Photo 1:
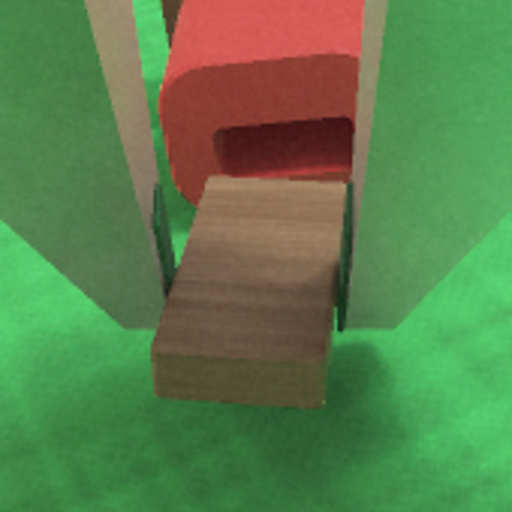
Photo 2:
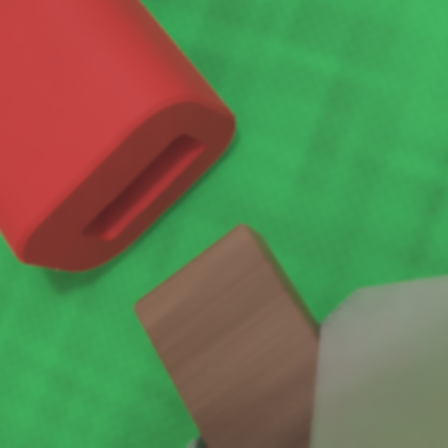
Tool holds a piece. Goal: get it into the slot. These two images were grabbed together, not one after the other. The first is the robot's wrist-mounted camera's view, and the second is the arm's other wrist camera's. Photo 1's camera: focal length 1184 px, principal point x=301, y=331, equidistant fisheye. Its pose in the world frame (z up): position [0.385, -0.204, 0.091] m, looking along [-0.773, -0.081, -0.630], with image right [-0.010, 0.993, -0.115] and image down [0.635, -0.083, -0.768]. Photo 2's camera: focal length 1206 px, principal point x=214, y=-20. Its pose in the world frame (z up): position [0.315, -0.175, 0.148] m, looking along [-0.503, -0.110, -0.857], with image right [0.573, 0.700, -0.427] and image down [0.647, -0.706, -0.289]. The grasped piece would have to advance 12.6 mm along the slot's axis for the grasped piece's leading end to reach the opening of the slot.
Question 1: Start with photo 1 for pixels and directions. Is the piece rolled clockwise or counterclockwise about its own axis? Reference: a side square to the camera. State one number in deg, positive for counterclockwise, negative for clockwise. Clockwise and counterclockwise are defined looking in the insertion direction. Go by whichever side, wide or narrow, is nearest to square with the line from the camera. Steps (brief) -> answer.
Across its tip, its midline runs from x=213, y=198 to x=342, y=204
Square to the camera, that would run from x=214, y=187 to x=341, y=215
So it's rolled about 11° counterclockwise
So: 11
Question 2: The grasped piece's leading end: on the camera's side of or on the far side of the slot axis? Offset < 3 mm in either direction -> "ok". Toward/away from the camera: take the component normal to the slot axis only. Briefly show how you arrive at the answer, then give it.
Photo 1: tip at x=277, y=201, slot at x=285, y=149
Photo 2: tip at x=196, y=268, slot at x=144, y=188
Let g be the gap along the axis, d the offset away from photo 1's camera, and s the offset to the right in photo 1
s ≈ -0.7 mm
In photo 1 it looks 6.5 mm out along the axis: 0.51 g + 0.86 d = 6.5
In photo 2 it looks 11.5 mm out along the axis: 0.91 g + 0.41 d - 0.06 s = 11.5
Solving: g = 12.5 mm, d = 0.1 mm
So: ok
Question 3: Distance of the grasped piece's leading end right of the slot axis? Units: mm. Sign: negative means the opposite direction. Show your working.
Tip at x=277, y=201, slot at x=285, y=149
Gap along the axis ≈ 12.6 mm
Pushed straight in, it lands at x=280, y=149
Its miss has a component of 5.1 px left
Scale that way ≈ 7.59 px/mm
Offset = 5.1 / 7.59 = 0.7 mm
So: -0.7
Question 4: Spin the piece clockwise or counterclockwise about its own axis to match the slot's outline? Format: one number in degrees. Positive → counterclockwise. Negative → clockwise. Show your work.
Across its tip, its midline runs from x=213, y=198 to x=342, y=204
Matched to the slot, that would run from x=214, y=204 to x=342, y=198
So it's rolled about 7° clockwise
So: 7
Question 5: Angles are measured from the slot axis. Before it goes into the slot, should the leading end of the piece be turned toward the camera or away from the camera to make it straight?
toward
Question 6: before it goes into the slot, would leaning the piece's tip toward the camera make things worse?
no
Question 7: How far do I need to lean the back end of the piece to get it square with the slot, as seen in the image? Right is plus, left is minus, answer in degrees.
5°
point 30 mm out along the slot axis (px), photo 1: x=279, y=286
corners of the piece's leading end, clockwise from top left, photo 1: x=213, y=178, x=343, y=184, x=341, y=224, x=214, y=217
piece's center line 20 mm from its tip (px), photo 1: x=257, y=290
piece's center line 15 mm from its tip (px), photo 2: x=258, y=373
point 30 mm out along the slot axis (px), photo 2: x=286, y=380
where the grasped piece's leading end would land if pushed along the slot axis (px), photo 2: x=140, y=192
